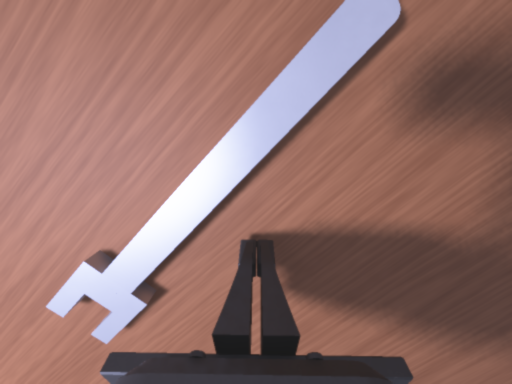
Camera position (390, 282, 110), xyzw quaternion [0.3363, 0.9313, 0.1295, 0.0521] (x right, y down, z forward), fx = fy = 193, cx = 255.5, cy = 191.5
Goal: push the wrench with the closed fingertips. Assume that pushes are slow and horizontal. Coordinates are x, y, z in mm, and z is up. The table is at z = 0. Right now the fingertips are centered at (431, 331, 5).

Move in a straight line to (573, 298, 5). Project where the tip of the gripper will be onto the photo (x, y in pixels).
(74, 326)

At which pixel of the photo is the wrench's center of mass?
(185, 209)

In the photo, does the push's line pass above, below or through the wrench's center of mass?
Below it

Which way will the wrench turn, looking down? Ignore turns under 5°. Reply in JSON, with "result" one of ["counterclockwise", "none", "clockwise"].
{"result": "clockwise"}
